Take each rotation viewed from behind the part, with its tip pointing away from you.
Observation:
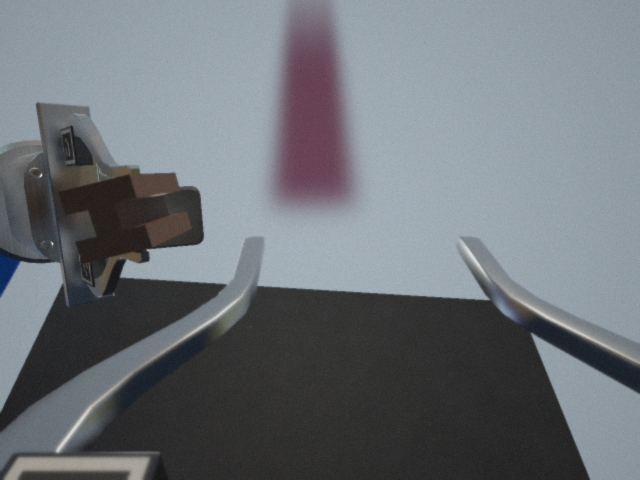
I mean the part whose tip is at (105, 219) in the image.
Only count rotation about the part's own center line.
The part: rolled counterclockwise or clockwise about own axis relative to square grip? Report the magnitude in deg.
Clockwise, 11.2°
